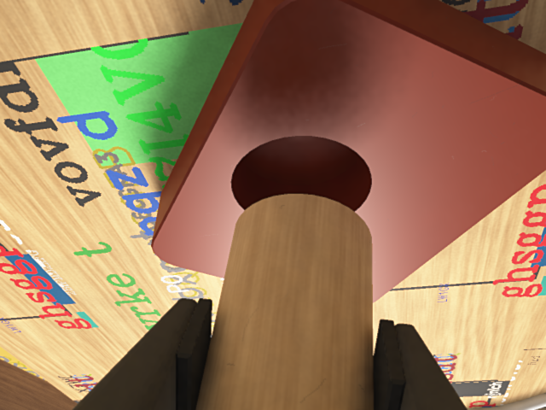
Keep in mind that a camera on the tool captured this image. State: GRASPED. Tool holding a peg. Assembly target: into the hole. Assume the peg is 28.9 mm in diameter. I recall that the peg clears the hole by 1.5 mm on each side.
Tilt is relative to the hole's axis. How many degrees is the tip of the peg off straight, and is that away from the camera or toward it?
3°, away from the camera

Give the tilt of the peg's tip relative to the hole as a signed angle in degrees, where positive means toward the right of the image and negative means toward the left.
+6°

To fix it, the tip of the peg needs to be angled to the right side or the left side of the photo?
It needs to be angled to the left side.

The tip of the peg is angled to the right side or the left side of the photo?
It is angled to the right side.
